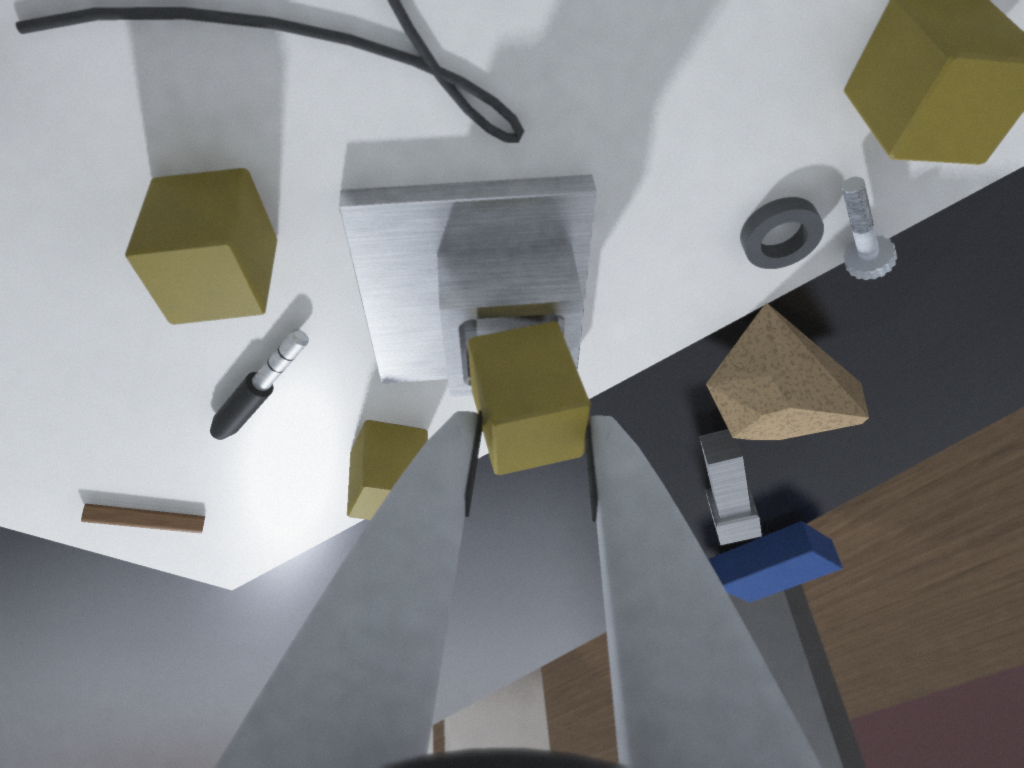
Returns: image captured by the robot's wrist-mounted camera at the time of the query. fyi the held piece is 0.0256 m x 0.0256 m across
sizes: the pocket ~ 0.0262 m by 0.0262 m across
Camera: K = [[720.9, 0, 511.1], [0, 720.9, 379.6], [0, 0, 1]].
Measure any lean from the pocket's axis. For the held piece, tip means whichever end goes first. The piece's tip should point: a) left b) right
b
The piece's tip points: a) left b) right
a
